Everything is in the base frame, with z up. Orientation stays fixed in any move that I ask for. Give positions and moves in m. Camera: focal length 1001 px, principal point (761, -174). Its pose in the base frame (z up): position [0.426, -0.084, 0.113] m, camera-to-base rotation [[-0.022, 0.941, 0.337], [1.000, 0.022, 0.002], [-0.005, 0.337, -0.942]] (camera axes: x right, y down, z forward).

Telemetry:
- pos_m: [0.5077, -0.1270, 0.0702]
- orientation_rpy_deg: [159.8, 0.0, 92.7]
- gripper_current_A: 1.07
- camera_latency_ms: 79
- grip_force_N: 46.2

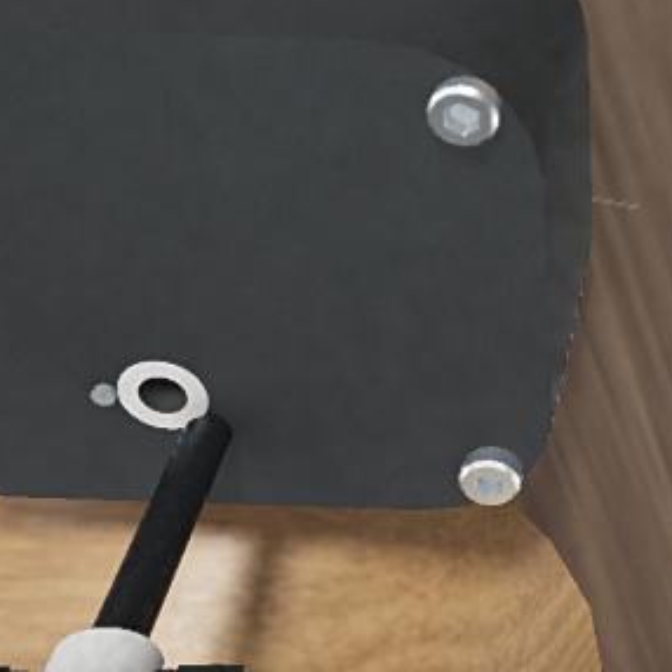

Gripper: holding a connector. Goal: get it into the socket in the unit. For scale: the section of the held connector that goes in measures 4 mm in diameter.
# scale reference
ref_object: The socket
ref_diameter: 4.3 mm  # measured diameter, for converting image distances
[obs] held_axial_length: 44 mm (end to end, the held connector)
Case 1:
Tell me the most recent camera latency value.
79 ms
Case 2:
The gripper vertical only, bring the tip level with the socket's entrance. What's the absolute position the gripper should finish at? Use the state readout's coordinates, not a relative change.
[0.5077, -0.1270, 0.0699]
